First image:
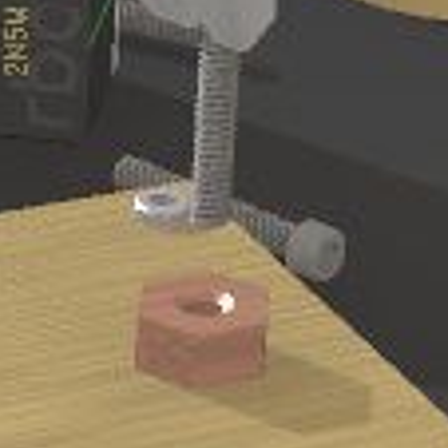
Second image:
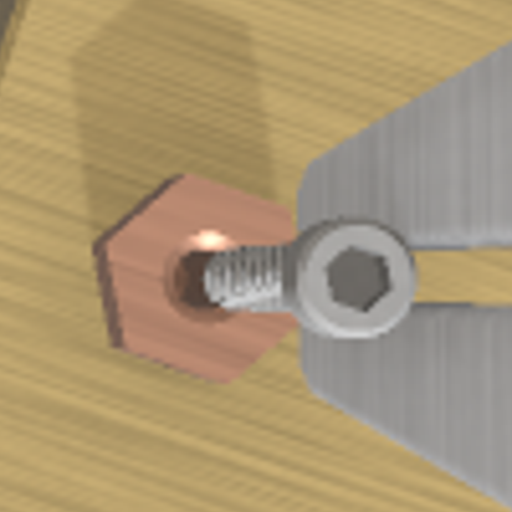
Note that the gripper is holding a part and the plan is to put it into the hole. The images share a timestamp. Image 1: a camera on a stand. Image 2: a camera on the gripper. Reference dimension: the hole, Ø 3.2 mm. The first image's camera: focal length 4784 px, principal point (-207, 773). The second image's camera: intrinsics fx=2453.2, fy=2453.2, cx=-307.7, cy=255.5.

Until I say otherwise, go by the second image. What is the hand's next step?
It's lined up and straight, so guide it straight in.
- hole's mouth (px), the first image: (203, 302)
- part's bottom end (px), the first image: (209, 220)
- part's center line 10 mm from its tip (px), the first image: (217, 95)
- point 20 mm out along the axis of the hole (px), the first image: (219, 52)
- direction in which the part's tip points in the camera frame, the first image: [-0.01, 0.84, 0.54]
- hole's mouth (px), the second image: (207, 278)
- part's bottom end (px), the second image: (233, 278)
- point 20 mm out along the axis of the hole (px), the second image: (300, 278)
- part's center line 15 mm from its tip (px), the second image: (307, 278)
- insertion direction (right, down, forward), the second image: [0.01, 0.01, 1.00]
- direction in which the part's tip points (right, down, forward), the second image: [0.01, 0.01, 1.00]
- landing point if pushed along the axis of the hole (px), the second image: (206, 278)
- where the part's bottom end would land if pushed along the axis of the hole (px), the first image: (204, 301)
